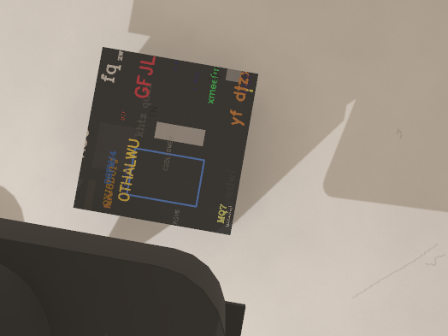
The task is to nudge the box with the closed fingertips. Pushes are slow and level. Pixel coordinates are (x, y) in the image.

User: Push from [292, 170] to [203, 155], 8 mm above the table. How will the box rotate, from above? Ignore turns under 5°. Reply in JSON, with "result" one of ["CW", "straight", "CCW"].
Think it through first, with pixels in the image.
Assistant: In the image, it goes mostly left.
The center of mass is at [171, 145]. Projected to the push's height, it's at [174, 148].
The push's line passes through the center of mass.
Pushing left, through the center of mass, slides it with almost no turn.
Answer: {"result": "straight"}
